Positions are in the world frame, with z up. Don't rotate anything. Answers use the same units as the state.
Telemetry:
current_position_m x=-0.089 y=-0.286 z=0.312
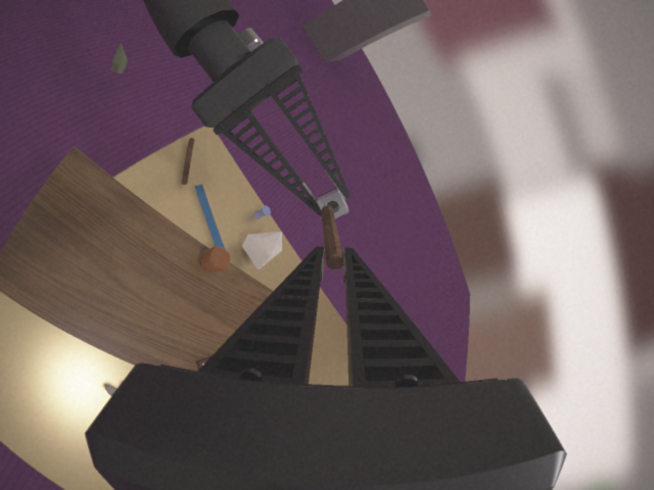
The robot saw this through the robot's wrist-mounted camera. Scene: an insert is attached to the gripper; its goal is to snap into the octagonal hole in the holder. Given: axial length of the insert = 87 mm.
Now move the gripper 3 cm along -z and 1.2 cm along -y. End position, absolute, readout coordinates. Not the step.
x=-0.089 y=-0.298 z=0.282
